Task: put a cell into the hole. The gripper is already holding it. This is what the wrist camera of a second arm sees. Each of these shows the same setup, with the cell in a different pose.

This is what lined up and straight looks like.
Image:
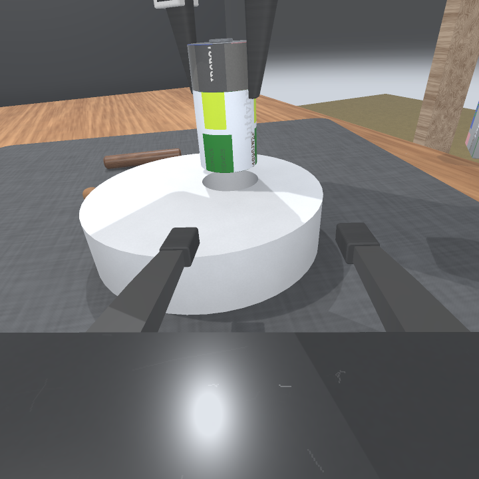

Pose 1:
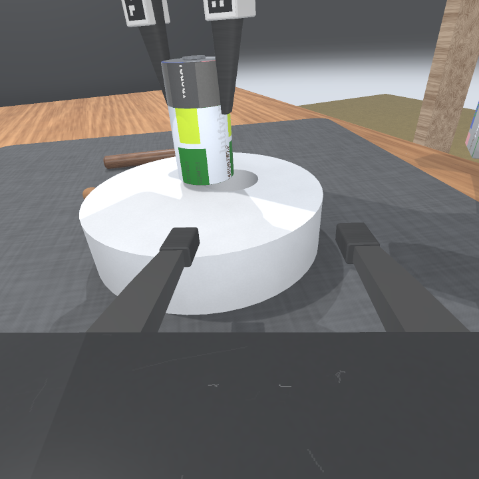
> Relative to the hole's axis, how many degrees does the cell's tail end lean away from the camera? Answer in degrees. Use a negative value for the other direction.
0.0

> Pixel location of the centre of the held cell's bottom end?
[206, 174]

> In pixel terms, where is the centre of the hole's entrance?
[230, 179]

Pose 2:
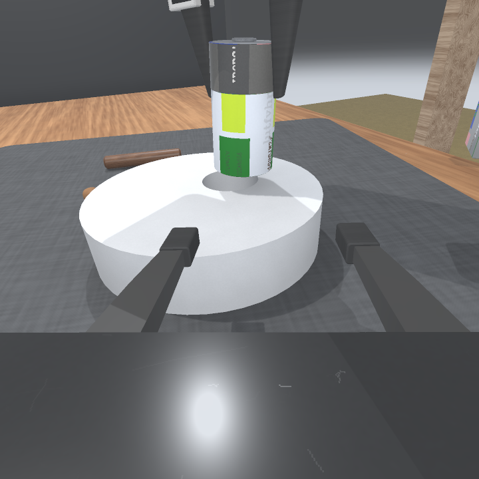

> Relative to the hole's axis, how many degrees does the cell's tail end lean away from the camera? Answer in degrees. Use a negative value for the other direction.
-1.5

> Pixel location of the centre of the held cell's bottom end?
[243, 166]

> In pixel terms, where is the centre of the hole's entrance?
[230, 179]

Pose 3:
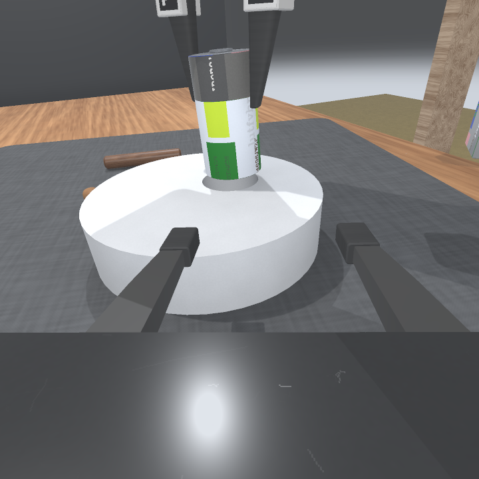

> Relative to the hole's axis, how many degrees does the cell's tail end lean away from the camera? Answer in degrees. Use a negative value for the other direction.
0.6

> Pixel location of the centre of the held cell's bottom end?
[233, 169]

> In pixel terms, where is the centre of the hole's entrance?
[230, 179]

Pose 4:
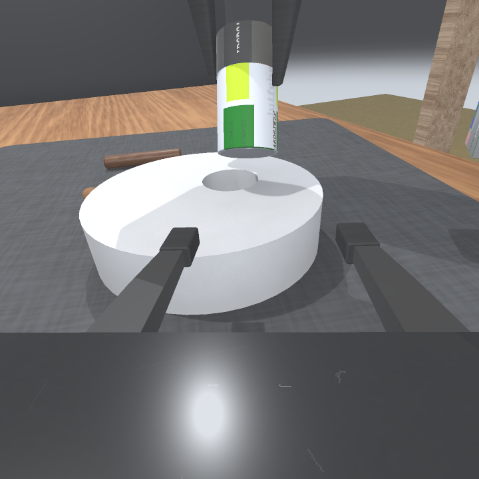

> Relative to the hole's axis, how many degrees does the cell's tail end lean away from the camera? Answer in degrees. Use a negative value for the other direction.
28.5

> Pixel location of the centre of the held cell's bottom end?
[247, 153]

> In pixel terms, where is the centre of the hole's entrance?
[230, 179]
